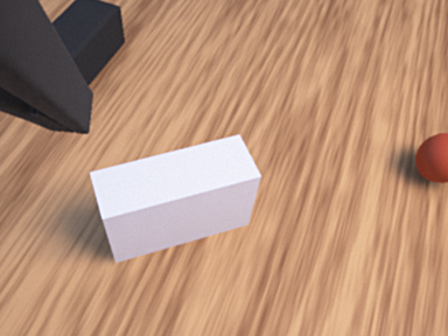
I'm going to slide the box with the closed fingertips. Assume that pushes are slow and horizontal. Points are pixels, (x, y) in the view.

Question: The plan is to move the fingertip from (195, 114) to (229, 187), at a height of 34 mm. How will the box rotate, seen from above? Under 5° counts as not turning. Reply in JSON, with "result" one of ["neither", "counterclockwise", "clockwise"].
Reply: {"result": "clockwise"}
